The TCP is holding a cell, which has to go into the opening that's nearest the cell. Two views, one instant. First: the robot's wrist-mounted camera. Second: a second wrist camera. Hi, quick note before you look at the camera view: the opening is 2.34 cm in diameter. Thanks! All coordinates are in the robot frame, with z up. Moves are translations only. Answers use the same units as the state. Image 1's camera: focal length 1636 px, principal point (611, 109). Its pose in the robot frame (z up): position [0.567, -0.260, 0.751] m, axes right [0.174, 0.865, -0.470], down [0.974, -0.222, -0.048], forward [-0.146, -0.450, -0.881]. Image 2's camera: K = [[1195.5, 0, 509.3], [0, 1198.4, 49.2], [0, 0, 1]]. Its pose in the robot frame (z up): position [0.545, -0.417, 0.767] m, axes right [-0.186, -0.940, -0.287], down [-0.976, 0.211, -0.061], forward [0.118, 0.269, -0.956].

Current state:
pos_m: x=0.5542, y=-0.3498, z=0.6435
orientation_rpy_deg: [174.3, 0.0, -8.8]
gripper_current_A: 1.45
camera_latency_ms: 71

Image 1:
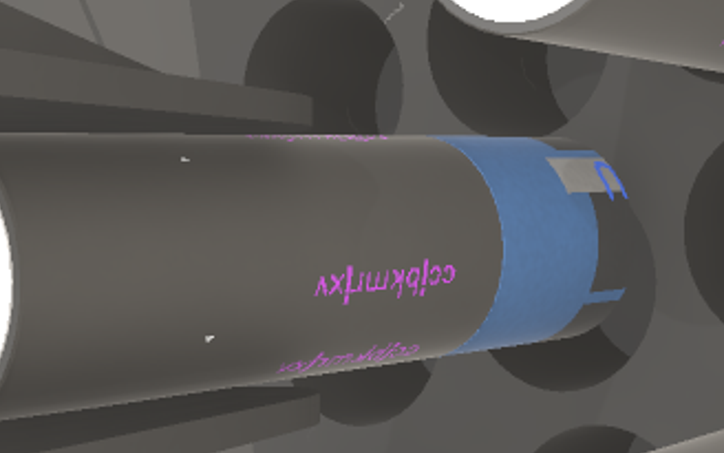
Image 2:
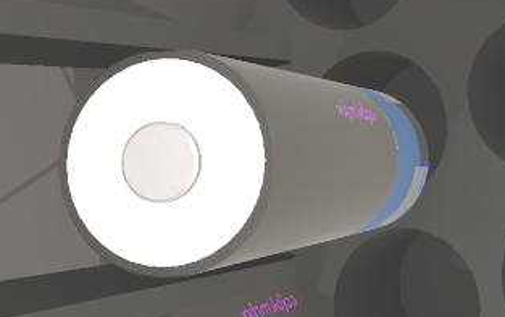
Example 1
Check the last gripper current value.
1.45 A
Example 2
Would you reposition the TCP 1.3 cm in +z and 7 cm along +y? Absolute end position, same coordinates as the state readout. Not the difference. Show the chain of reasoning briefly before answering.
Now at x=0.5542, y=-0.3498, z=0.6435
Move by x=0.0000, y=0.0700, z=0.0130
x: 0.5542 + 0.0000 = 0.5542
y: -0.3498 + 0.0700 = -0.2798
z: 0.6435 + 0.0130 = 0.6565
Final answer: x=0.5542, y=-0.2798, z=0.6565
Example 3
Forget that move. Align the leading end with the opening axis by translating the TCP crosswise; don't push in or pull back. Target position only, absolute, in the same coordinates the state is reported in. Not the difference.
x=0.5586, y=-0.3519, z=0.6435
